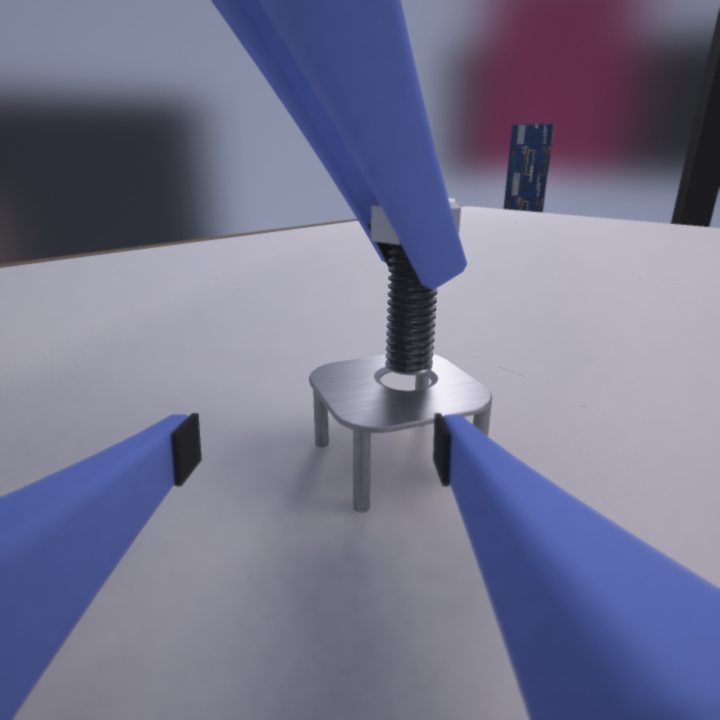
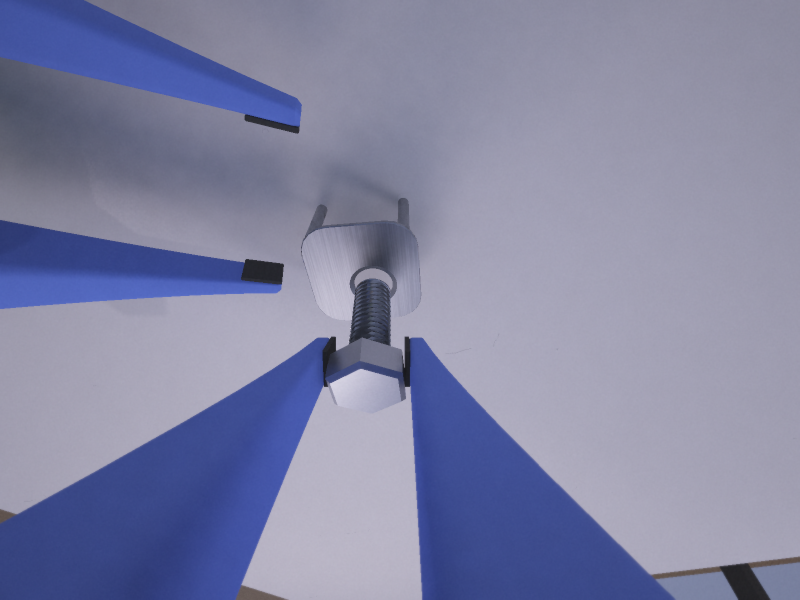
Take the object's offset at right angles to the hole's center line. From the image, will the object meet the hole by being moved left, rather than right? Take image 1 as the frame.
Yes
